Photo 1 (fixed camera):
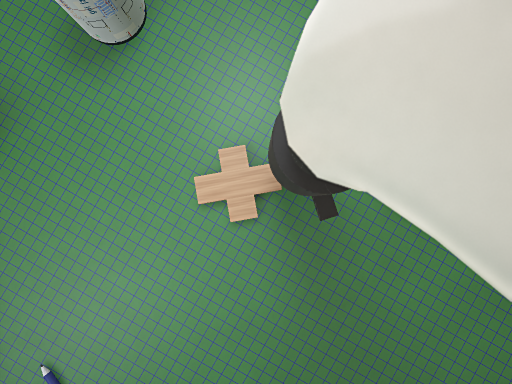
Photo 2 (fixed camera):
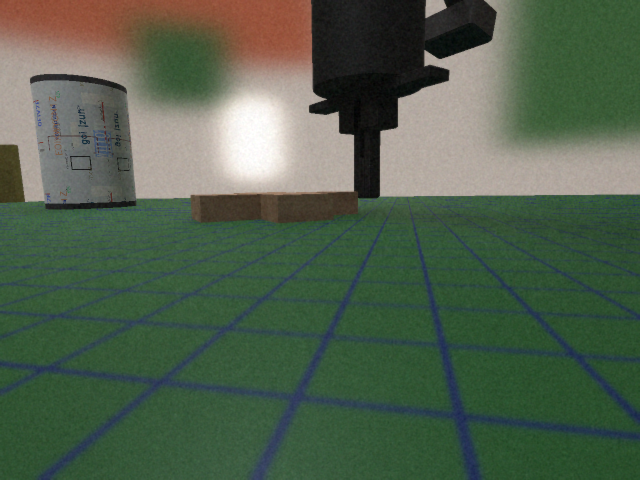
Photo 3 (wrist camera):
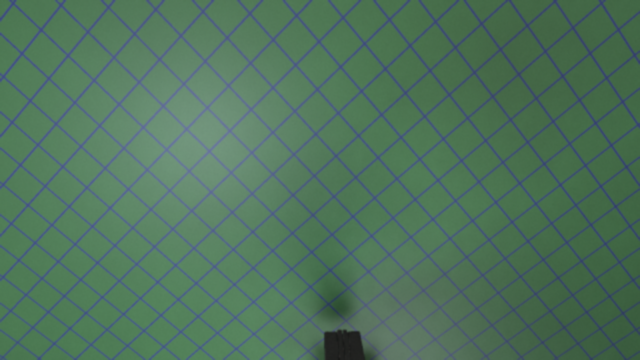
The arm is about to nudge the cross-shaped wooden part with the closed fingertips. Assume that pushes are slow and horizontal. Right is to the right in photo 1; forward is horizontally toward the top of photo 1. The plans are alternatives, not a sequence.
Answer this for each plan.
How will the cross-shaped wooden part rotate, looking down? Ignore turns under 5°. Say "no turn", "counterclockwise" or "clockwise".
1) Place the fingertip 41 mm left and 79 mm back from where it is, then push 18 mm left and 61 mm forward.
counterclockwise
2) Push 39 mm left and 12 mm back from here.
no turn
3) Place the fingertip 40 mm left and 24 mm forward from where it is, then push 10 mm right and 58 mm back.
clockwise
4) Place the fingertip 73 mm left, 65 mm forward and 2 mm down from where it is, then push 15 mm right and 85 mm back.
clockwise
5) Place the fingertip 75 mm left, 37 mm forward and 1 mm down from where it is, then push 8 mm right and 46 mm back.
no turn
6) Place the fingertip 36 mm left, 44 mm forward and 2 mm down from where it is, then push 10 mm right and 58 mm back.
clockwise
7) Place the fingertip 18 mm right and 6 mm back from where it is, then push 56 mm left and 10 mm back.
no turn
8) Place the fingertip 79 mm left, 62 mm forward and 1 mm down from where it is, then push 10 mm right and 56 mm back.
no turn
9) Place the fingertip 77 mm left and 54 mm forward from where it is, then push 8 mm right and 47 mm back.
no turn
